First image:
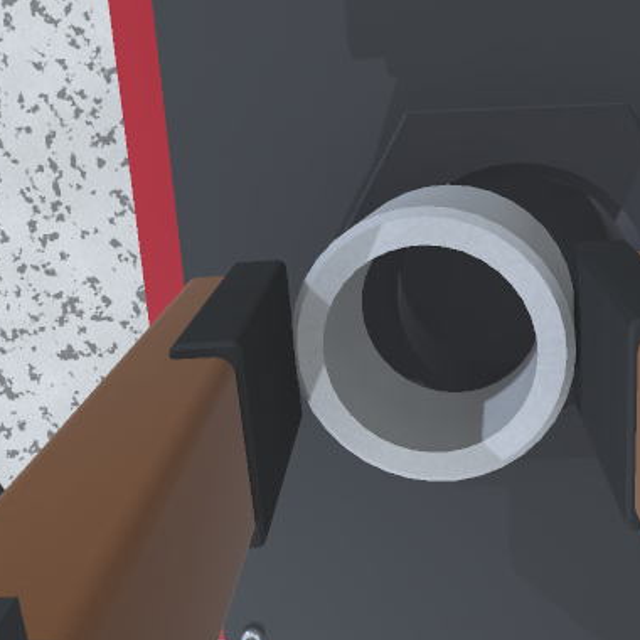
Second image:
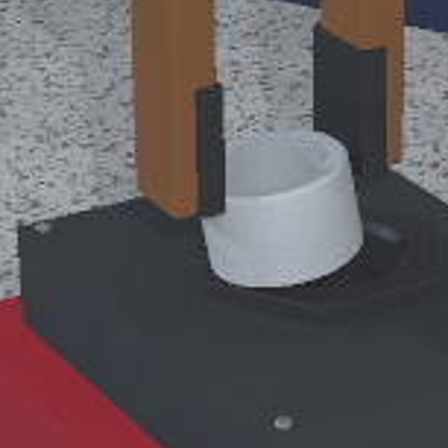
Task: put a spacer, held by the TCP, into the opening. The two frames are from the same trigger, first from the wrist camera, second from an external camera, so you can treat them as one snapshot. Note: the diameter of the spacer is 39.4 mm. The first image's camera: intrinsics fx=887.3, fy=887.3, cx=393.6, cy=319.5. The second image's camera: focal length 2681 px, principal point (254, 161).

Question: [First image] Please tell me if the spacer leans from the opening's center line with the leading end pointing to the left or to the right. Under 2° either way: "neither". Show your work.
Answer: Leading end at (450, 306)
20 mm back along its center line: (432, 342)
If it were straight, that would be at (455, 346)
The difference has a component of 21.0 px to the left
At about 7.11 px/mm, that's 21.0 / 7.11 = 3.0 mm
Its tail end leans asin(3.0 / 20) = 9° that way, so its leading end points to the right
Final answer: Right
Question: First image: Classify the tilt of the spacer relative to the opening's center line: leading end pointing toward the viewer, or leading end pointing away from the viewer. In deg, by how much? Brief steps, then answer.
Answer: Leading end at (450, 306)
20 mm back along its center line: (432, 342)
If it were straight, that would be at (455, 346)
The difference has a component of 9.0 px toward the viewer
At about 6.76 px/mm, that's 9.0 / 6.76 = 1.3 mm
Its tail end leans asin(1.3 / 20) = 4° that way, so its leading end points away from the viewer
Final answer: 4° away
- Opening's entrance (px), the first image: (516, 295)
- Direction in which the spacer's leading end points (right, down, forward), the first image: [0.18, -0.26, 0.95]
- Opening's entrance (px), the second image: (323, 250)
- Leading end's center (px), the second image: (286, 248)
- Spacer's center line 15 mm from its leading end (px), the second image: (276, 196)
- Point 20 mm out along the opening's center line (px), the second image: (322, 178)
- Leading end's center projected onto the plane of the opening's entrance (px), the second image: (286, 260)
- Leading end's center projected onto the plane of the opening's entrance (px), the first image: (449, 301)
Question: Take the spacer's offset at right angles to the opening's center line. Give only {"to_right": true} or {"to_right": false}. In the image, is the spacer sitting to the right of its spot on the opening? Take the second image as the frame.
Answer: {"to_right": false}
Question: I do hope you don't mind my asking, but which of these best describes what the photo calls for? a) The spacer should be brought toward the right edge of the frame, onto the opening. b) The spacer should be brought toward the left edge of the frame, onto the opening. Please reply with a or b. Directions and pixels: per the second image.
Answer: a
